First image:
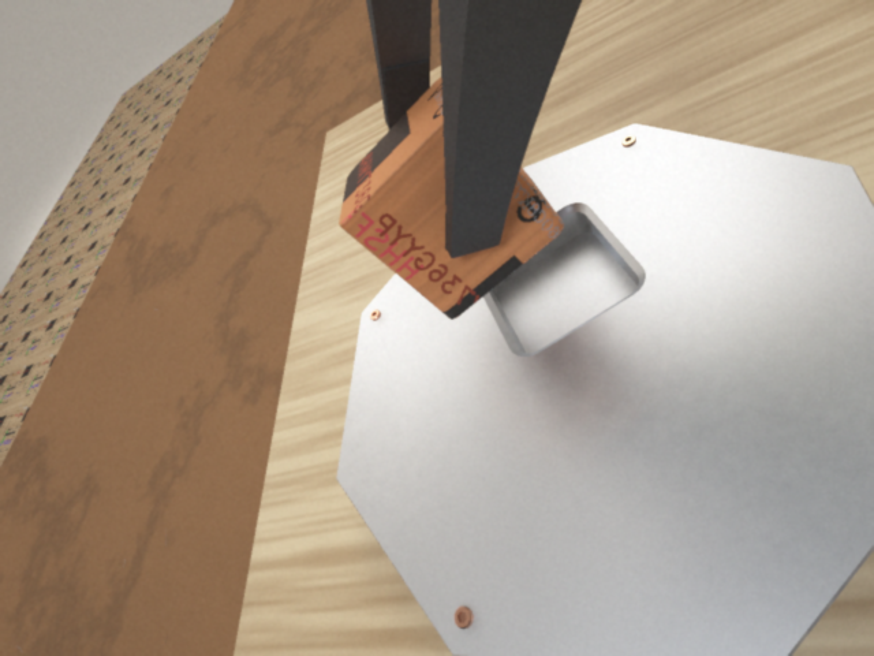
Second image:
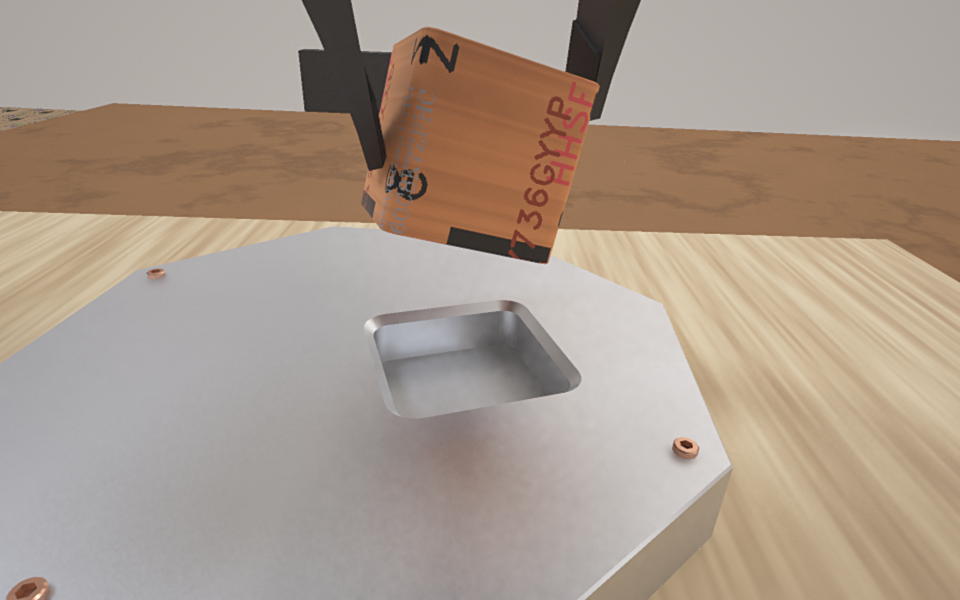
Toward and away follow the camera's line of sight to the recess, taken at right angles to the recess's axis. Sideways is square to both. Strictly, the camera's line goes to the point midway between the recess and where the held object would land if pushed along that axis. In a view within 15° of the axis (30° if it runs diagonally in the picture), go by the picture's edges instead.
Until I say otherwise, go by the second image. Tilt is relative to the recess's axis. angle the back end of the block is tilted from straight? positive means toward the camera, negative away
-13°
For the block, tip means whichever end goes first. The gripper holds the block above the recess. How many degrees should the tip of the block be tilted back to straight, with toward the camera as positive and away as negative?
-13°
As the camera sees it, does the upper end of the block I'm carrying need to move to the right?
No
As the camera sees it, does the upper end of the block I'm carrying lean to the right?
Yes
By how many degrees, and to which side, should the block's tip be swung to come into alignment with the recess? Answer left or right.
13 degrees, right
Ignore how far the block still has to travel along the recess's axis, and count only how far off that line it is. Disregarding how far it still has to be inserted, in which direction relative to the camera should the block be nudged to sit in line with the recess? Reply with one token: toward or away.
toward
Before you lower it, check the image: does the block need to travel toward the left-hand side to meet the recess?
No
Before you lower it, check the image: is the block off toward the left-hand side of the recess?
Yes
